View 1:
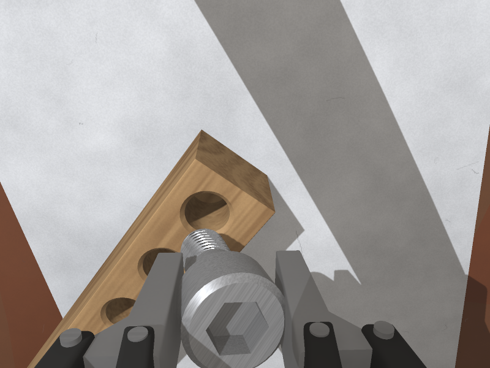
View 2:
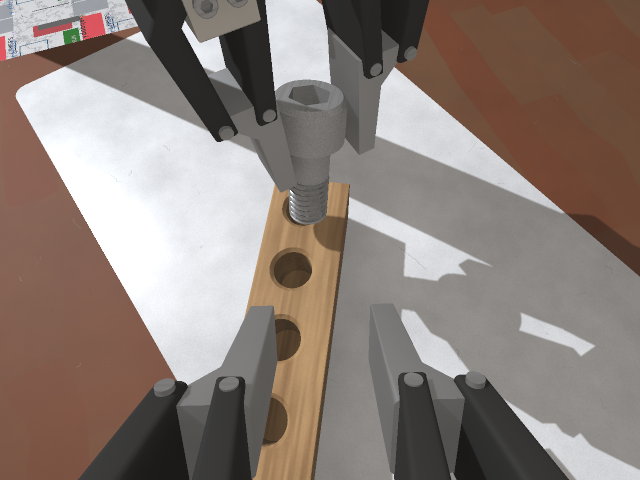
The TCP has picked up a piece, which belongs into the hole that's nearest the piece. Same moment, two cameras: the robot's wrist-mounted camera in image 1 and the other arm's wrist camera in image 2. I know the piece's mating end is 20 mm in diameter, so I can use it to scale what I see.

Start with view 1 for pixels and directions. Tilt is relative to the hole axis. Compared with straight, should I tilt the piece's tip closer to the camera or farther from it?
Closer to the camera.

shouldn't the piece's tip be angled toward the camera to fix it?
yes

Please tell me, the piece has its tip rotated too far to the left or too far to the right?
Too far to the left.

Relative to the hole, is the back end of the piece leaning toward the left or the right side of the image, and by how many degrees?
Toward the right side, 11 degrees

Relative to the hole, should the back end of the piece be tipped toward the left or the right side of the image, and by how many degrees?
Toward the left side, 11 degrees

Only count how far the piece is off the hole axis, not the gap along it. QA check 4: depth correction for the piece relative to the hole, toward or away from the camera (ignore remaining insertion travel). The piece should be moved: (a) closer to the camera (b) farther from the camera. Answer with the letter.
a

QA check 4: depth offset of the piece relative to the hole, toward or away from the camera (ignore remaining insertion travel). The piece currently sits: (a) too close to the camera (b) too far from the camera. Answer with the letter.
b

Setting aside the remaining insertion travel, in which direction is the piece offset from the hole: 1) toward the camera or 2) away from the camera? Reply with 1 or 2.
2
